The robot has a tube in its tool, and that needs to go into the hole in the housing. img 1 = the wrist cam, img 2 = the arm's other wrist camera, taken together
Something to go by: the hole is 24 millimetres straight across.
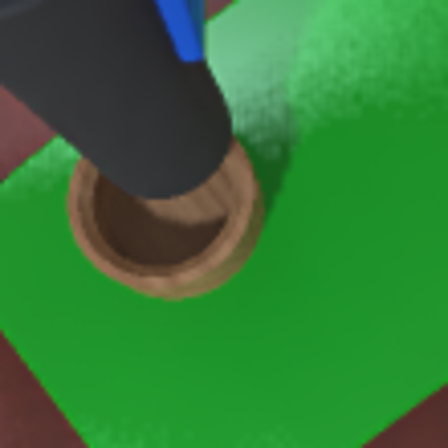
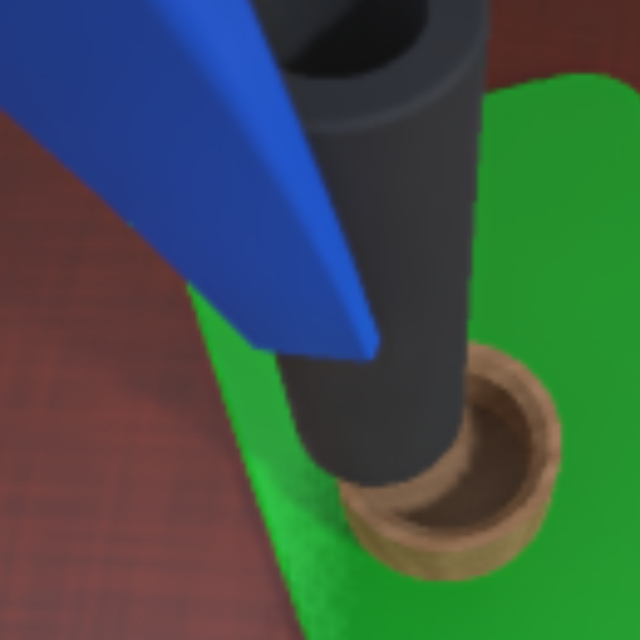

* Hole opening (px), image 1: [159, 195]
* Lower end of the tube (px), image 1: [162, 132]
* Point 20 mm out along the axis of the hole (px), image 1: [132, 168]
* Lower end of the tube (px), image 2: [378, 407]
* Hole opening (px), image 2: [446, 442]
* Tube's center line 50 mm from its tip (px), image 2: [358, 221]
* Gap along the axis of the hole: 3 mm
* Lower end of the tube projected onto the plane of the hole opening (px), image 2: [379, 417]
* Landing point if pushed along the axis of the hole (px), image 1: [166, 137]

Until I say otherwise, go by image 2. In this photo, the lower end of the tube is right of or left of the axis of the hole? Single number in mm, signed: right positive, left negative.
-9

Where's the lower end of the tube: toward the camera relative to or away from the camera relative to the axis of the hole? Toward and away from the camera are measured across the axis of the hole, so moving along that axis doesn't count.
Away

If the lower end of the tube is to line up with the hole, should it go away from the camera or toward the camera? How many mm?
Toward, 5 mm
